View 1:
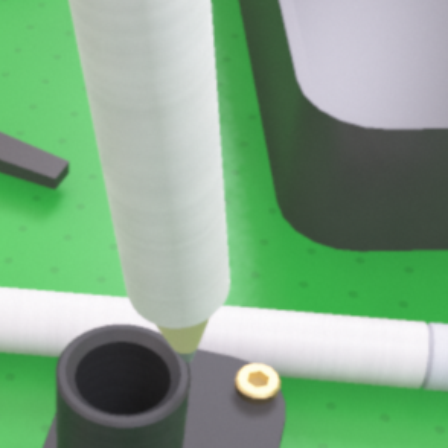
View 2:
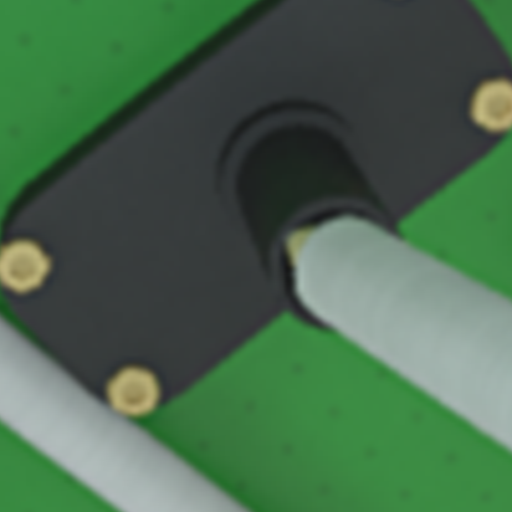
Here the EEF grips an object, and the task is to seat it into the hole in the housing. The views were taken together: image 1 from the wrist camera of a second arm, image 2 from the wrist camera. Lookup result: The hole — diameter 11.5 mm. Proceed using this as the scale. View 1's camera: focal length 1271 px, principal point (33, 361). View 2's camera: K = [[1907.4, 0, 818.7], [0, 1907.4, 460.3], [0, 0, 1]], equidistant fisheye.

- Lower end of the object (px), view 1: (187, 358)
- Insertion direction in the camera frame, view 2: [-0.39, -0.40, 0.83]
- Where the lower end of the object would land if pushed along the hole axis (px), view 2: (287, 229)
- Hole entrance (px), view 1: (123, 371)
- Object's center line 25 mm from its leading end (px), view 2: (378, 290)
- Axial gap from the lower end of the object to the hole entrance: 2.5 mm
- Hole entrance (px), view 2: (338, 265)
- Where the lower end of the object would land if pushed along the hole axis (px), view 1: (186, 372)
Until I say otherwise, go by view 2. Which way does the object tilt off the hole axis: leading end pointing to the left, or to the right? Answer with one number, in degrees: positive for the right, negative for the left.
-13
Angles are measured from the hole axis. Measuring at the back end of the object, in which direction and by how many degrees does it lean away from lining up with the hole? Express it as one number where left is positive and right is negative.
-13°
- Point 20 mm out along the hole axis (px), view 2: (368, 324)
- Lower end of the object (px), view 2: (289, 235)
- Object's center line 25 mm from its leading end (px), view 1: (171, 235)
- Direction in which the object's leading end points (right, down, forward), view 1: [0.17, 0.49, 0.85]
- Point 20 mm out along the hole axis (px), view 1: (129, 251)
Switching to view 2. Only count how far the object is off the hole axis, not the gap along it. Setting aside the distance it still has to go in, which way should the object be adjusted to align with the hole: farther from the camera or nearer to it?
Farther
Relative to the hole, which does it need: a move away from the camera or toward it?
away
